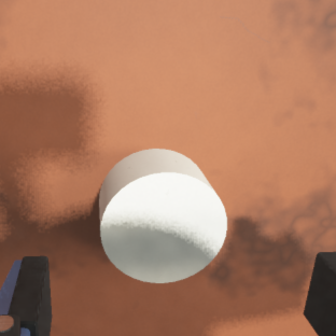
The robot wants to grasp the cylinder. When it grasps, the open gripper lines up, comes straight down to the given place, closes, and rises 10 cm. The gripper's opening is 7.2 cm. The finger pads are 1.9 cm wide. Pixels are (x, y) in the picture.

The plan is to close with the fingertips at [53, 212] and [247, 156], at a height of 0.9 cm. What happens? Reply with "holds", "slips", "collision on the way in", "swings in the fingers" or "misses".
holds
